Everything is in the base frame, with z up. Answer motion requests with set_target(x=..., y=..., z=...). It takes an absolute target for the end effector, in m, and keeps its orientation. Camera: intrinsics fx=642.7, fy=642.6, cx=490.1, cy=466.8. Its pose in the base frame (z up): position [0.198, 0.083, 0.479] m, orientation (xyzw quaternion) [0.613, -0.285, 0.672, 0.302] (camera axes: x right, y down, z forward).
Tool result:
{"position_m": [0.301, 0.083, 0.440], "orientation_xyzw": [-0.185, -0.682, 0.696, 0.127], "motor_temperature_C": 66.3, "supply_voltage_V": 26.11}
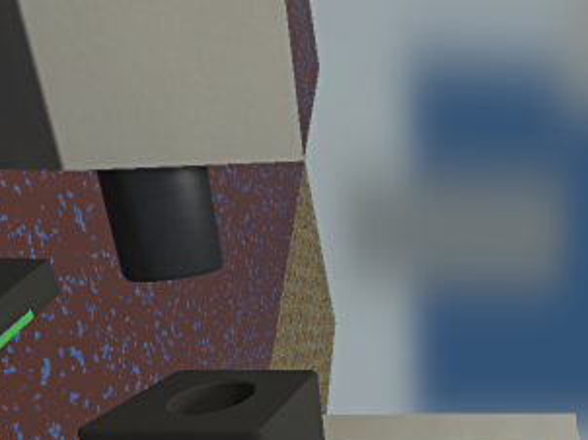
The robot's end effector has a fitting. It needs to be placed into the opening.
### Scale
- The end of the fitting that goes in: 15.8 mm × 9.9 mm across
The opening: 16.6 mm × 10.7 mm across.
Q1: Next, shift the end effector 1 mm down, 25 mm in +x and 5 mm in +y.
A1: set_target(x=0.326, y=0.088, z=0.439)
